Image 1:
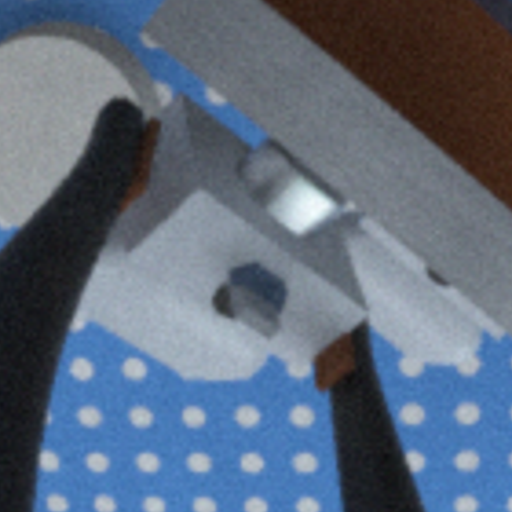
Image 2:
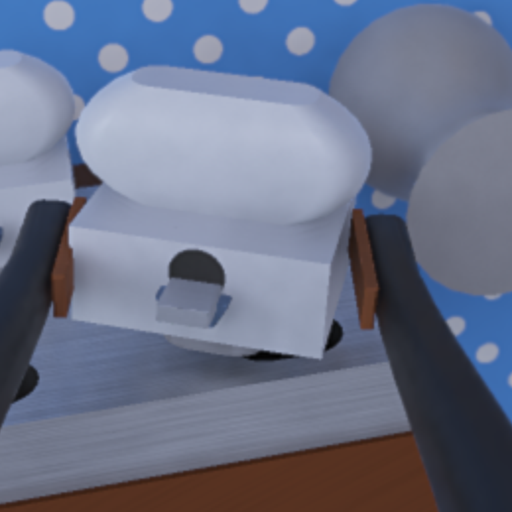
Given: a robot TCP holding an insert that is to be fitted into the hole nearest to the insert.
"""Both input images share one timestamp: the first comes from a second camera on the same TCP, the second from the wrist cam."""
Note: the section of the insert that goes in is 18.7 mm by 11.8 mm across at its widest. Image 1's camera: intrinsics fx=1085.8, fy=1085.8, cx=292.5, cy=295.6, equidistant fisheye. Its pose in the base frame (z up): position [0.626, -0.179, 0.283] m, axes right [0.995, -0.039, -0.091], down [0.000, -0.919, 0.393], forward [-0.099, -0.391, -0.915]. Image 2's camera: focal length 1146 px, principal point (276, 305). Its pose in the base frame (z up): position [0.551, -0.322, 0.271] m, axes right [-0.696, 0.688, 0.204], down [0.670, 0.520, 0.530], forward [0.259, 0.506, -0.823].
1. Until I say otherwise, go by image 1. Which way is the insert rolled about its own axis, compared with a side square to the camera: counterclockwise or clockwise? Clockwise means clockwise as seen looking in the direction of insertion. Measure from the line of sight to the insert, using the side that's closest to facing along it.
Clockwise
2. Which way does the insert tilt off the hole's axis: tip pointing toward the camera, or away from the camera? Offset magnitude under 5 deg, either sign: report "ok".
ok
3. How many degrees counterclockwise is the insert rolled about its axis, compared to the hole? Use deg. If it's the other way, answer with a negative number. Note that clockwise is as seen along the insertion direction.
-22.9
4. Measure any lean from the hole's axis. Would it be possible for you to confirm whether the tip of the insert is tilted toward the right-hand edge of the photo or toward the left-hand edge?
It is tilted toward the right-hand edge.
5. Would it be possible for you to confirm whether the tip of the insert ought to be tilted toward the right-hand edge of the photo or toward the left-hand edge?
It ought to be tilted toward the left-hand edge.
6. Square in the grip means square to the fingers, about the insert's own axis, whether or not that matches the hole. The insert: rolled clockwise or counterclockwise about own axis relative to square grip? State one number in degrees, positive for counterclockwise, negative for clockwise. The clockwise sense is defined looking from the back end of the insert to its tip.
-12.5
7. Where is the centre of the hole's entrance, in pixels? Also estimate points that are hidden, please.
(265, 107)
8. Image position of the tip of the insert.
(311, 169)
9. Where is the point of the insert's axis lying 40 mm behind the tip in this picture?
(148, 315)
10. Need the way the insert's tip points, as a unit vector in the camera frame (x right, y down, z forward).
[0.72, -0.60, -0.35]
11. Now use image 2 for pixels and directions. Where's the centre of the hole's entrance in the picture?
(287, 336)
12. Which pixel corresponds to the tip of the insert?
(215, 334)
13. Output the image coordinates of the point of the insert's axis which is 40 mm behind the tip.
(224, 110)
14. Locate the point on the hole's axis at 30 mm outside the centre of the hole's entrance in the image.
(278, 180)
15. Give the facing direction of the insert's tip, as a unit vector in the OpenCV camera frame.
[-0.06, 0.85, 0.52]
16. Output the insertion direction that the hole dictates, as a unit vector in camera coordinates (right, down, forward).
[0.05, 0.83, 0.55]
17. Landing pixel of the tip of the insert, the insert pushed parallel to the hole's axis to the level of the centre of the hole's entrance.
(217, 349)
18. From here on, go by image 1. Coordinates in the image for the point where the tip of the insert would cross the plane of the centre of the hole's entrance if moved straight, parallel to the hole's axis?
(323, 155)
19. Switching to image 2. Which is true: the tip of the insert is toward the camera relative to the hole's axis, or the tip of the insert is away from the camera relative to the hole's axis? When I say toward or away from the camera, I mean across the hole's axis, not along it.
Toward
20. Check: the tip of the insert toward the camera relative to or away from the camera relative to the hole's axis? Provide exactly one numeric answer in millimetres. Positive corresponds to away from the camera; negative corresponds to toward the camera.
-2.2
